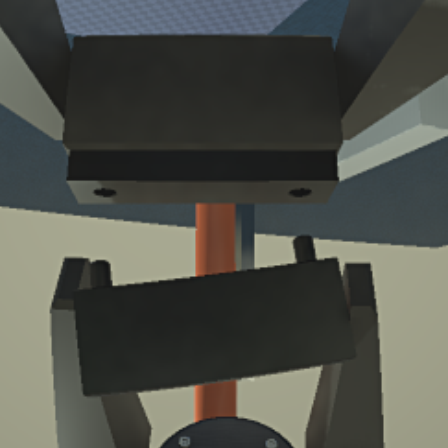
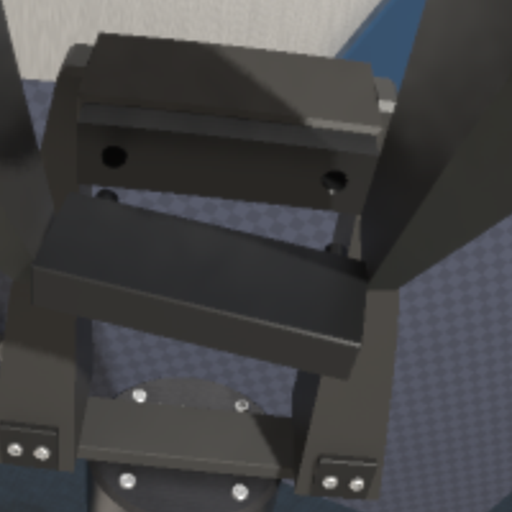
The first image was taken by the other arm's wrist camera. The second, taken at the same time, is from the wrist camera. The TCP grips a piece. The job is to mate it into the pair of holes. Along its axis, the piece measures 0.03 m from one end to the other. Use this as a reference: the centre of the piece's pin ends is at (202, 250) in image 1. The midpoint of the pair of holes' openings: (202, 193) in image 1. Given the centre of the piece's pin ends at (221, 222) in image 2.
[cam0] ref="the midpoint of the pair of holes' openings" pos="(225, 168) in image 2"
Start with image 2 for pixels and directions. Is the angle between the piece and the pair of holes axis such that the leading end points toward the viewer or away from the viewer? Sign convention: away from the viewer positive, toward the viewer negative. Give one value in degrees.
1
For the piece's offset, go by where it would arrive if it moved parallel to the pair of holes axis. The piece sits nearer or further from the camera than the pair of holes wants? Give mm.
Further, 2.8 mm.
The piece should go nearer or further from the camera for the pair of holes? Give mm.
Nearer, 2.8 mm.
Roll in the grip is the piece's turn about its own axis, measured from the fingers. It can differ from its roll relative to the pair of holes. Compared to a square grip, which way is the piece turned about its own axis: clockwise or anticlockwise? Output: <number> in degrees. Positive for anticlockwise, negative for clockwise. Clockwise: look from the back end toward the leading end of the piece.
-7
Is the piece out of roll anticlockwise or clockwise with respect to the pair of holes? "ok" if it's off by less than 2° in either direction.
clockwise
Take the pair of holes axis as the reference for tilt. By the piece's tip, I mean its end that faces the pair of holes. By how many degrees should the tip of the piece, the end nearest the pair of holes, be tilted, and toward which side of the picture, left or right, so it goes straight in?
8° to the left
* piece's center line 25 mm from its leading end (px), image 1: (218, 359)
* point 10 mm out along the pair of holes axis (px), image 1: (202, 233)
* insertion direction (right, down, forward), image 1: [0.00, -0.92, 0.40]
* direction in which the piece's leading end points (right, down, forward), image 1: [-0.14, -0.91, 0.38]
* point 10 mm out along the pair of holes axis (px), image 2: (223, 197)
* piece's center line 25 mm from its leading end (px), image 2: (196, 307)
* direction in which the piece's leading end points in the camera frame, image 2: [0.18, -0.67, 0.72]
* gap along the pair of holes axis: 14.7 mm
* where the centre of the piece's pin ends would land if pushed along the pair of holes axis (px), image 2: (224, 179)
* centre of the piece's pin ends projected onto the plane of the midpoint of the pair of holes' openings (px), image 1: (202, 189)
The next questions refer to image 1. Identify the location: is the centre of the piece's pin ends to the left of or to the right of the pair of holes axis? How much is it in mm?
left, 0.2 mm
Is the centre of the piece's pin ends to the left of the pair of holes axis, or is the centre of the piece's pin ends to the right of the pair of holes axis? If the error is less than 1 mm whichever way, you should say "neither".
neither
